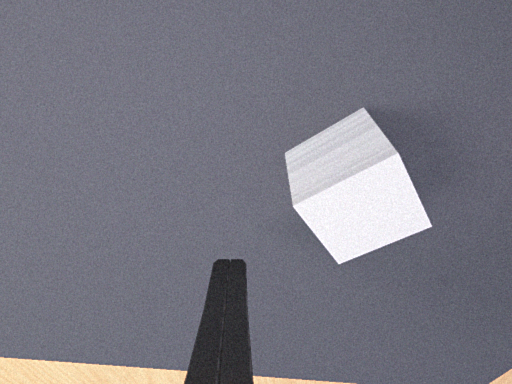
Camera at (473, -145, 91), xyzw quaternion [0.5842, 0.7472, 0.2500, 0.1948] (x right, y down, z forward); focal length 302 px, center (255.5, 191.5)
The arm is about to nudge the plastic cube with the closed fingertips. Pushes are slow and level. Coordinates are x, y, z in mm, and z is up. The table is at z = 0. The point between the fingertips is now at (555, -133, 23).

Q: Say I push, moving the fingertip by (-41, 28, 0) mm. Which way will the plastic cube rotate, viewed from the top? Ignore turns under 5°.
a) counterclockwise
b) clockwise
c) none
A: b

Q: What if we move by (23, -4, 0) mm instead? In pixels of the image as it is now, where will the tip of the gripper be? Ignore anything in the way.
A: (209, 298)

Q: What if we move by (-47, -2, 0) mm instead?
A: (257, 141)

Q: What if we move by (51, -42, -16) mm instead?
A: (123, 292)

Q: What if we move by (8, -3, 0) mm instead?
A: (216, 275)

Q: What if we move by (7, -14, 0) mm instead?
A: (187, 269)

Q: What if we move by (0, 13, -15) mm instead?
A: (265, 237)
